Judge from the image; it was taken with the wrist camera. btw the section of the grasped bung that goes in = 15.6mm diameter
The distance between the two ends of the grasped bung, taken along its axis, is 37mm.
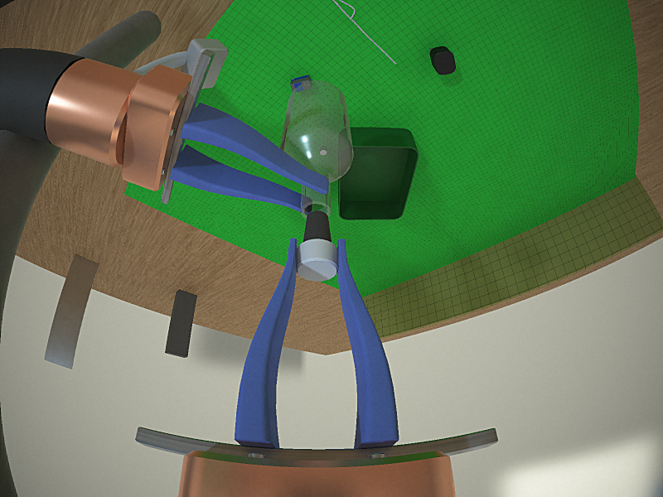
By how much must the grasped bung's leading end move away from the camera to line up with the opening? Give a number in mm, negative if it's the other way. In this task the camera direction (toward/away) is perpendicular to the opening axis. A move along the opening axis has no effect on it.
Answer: 20

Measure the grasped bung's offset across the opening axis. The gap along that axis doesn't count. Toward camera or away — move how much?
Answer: 20 mm away from the camera.

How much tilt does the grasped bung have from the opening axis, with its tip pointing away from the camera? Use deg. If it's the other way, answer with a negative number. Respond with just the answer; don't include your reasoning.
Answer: 2

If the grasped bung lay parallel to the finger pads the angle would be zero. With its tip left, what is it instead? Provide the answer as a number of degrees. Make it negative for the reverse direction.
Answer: 0

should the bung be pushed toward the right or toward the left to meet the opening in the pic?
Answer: toward the left

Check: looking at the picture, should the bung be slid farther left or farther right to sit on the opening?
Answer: Farther left

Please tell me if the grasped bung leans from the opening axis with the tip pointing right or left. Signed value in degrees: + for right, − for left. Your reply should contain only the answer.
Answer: 0

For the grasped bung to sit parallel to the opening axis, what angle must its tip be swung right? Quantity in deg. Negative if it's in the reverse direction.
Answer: 0
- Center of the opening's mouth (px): (315,211)
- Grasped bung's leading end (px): (317,218)
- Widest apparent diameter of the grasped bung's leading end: 22 px
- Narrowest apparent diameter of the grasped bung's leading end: 15 px
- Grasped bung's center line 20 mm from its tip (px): (317,245)
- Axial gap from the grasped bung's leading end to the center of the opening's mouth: 23 mm
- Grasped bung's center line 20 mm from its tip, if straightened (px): (317,246)
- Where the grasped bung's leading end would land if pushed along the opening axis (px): (317,190)
